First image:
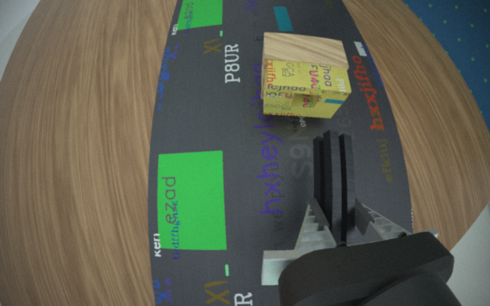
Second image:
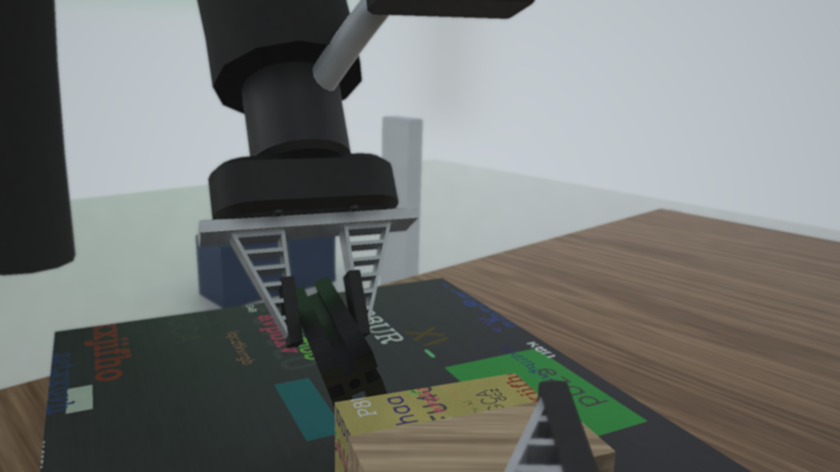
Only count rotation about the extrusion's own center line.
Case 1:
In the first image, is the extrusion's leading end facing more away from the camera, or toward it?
away
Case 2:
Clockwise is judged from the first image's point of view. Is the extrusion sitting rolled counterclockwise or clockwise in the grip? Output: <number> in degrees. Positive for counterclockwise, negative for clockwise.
-18.3
